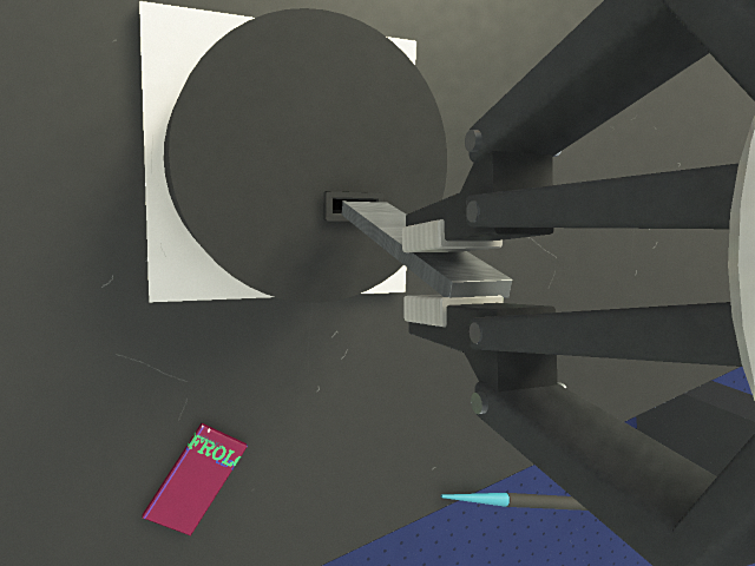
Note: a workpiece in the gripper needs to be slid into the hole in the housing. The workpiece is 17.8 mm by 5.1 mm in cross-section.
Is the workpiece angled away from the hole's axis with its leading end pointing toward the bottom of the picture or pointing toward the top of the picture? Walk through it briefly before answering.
Leading end at [364, 208]
50 mm back along its center line: [421, 248]
If it were straight, that would be at [424, 216]
The difference has a component of 32.2 px toward the bottom of the picture
At about 3.35 px/mm, that's 32.2 / 3.35 = 9.6 mm
Its tail end leans asin(9.6 / 50) = 11° that way, so its leading end points toward the top of the picture
Answer: up
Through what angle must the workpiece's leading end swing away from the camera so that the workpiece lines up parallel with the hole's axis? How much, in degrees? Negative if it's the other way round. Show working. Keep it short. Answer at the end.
Leading end at [364, 208]
50 mm back along its center line: [421, 248]
If it were straight, that would be at [424, 216]
The difference has a component of 3.5 px further from the camera
At about 2.97 px/mm, that's 3.5 / 2.97 = 1.2 mm
Its tail end leans asin(1.2 / 50) = 1° that way, so its leading end points nearer to the camera
Answer: +1
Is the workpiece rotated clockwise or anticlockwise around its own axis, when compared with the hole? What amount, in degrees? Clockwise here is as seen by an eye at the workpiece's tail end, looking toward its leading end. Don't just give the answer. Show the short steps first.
Across its leading end, its midline runs from [363, 214] to [365, 201]
Matched to the hole, that would run from [363, 214] to [365, 201]
So it's rolled about 0°
Answer: 0°
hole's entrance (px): [355, 206]
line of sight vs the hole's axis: 20°
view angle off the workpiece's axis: 25°
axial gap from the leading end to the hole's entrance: 9.8 mm
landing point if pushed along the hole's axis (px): [355, 207]
